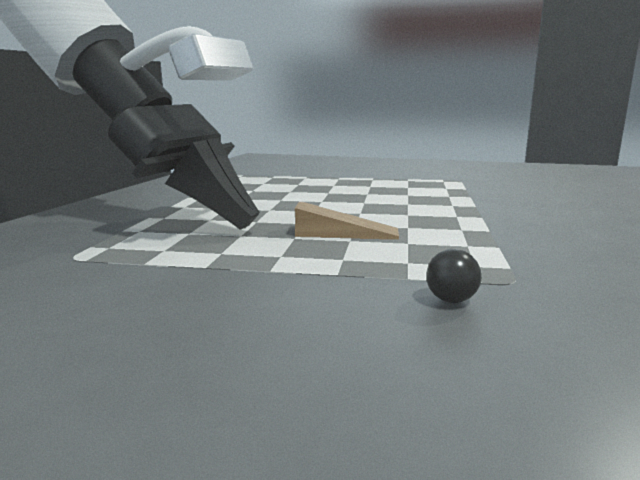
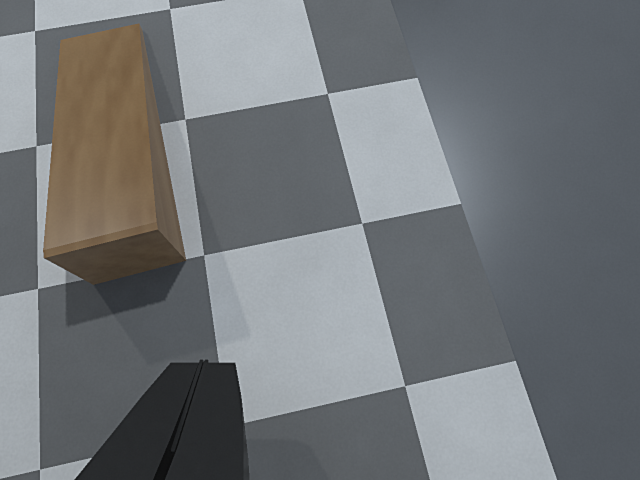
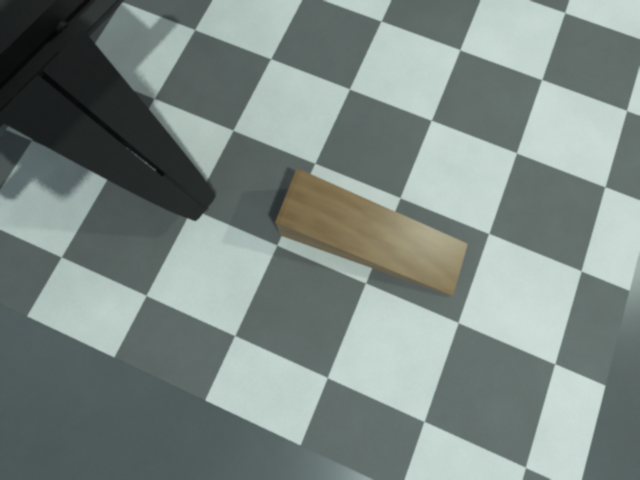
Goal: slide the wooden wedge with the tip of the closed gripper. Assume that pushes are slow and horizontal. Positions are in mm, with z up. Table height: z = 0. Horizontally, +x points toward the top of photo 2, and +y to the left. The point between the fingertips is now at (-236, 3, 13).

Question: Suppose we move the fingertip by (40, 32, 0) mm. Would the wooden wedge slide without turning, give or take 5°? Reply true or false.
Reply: false

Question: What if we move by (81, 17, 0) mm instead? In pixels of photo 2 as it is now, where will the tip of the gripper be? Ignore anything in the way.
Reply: (171, 97)
